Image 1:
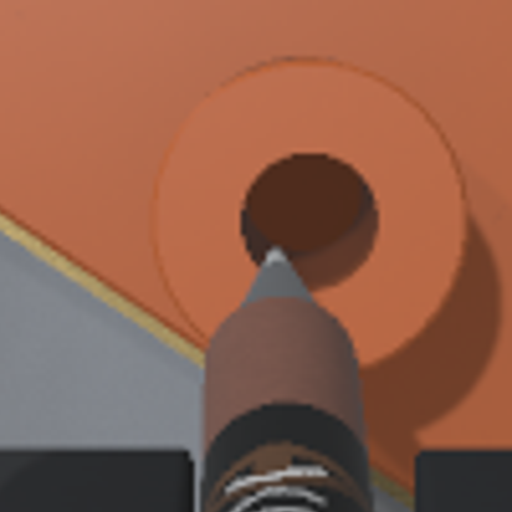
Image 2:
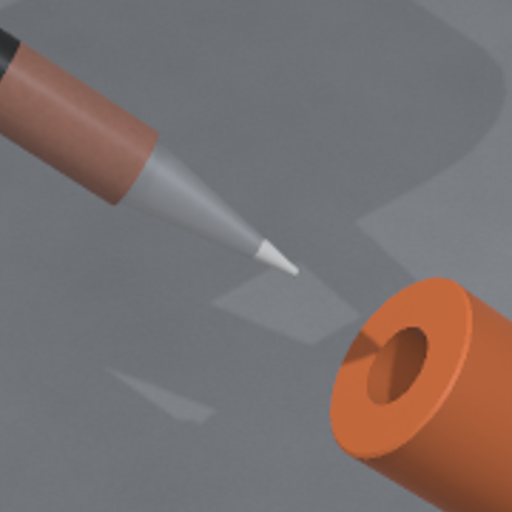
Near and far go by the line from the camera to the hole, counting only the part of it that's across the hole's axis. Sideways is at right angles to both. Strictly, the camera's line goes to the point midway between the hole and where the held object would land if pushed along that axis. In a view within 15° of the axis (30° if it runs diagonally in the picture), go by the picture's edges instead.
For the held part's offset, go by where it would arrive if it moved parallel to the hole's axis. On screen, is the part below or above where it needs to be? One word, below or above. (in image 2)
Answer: above

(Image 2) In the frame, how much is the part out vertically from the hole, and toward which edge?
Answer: 2.5 mm, toward the top edge

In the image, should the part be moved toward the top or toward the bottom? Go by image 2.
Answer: Bottom

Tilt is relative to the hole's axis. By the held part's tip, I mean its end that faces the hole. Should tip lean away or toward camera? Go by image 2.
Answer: away
